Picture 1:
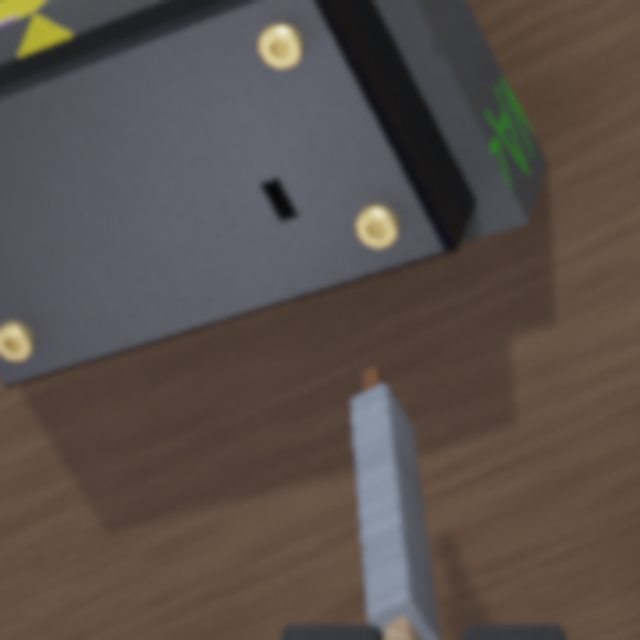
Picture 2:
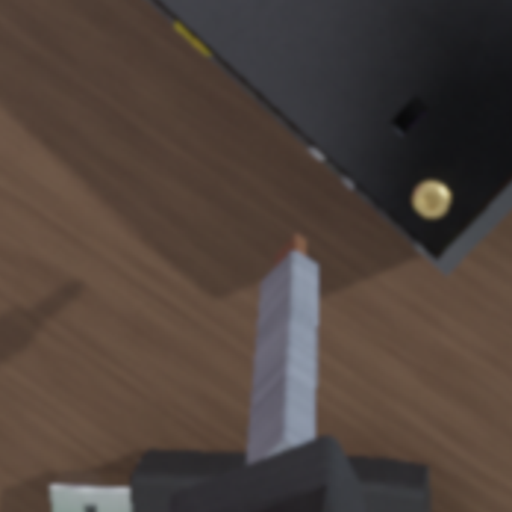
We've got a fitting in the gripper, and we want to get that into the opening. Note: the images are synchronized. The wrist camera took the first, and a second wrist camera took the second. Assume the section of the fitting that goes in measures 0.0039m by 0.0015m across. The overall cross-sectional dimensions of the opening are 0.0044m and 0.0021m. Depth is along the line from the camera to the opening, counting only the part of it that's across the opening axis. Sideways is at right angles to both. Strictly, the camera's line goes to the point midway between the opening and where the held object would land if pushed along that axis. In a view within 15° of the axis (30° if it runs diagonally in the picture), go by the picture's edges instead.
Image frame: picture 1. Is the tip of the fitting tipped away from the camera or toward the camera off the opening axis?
away
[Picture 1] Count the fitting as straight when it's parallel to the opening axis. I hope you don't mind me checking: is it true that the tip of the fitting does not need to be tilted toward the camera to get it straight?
No
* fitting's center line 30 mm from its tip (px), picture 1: (402, 601)
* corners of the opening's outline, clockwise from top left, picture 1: (259, 184), (278, 177), (299, 216), (280, 222)
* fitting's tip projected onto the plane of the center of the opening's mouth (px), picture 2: (292, 245)
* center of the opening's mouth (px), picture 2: (408, 115)
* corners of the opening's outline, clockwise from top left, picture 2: (414, 95), (428, 108), (403, 135), (389, 123)
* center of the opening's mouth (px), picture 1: (279, 200)
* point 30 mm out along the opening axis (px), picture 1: (160, 394)
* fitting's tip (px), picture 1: (379, 382)
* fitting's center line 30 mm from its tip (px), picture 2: (281, 438)
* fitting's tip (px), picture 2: (291, 247)
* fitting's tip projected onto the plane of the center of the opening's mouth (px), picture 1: (380, 379)
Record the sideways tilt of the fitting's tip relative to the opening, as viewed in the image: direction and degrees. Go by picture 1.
Left, 16°
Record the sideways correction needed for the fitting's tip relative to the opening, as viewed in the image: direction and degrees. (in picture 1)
Right, 16°
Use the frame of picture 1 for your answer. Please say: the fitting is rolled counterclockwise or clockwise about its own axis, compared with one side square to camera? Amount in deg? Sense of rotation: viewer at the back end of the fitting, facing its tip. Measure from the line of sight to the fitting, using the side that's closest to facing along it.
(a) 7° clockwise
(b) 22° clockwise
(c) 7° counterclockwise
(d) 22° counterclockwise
d
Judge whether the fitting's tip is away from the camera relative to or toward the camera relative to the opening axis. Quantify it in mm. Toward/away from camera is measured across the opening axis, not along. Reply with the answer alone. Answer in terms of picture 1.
away, 13 mm
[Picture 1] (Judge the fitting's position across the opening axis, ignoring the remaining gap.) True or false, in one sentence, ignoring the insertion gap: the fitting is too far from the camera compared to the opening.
True, it is too far from the camera.
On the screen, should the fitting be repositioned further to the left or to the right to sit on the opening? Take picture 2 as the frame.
It should be repositioned further to the right.
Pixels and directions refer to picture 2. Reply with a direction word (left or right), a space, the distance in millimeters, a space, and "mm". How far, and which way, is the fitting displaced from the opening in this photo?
left 5 mm
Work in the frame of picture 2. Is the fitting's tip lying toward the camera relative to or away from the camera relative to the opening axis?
away
